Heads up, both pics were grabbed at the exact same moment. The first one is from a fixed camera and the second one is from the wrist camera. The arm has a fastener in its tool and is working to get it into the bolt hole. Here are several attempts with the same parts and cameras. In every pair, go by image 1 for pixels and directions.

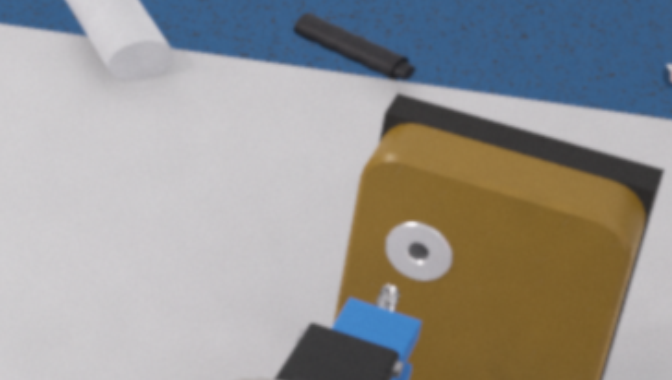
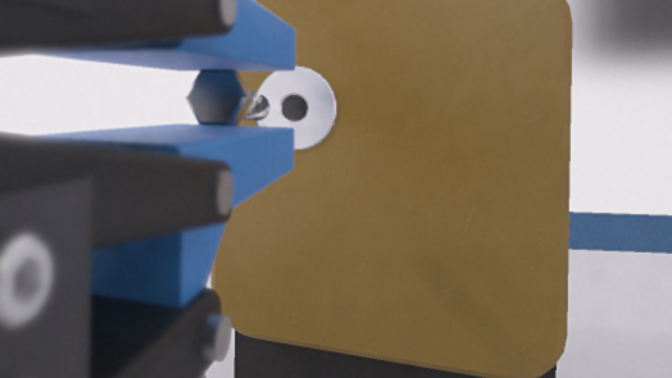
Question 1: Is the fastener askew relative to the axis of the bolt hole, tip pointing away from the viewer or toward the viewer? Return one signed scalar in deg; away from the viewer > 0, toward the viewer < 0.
5

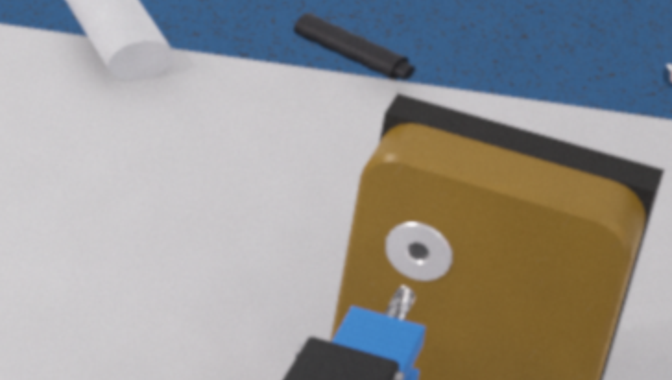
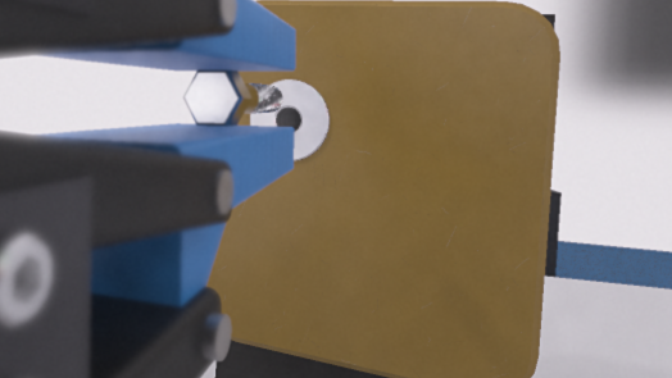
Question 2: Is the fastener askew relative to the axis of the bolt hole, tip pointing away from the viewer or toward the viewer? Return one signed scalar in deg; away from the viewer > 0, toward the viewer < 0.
-1
